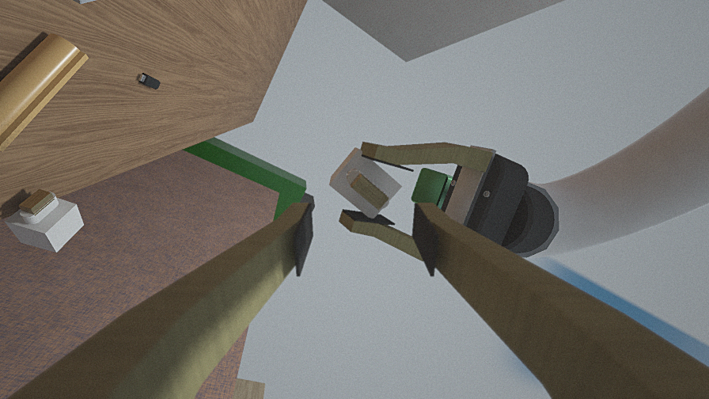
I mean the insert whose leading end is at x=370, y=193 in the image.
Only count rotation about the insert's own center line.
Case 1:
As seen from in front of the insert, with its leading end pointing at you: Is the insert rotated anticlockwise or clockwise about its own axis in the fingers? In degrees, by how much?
Clockwise, 23.6 degrees
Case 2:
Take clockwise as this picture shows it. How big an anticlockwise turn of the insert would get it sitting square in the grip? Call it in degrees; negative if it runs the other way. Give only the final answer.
23.6
